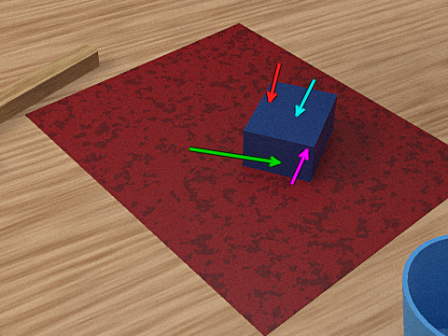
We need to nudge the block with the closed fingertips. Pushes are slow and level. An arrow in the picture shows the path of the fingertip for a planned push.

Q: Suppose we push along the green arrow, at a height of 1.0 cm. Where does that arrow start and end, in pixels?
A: From (190, 149) to (278, 162)

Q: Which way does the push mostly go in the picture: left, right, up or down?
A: right

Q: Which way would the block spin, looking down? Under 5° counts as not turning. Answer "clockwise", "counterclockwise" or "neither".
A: counterclockwise
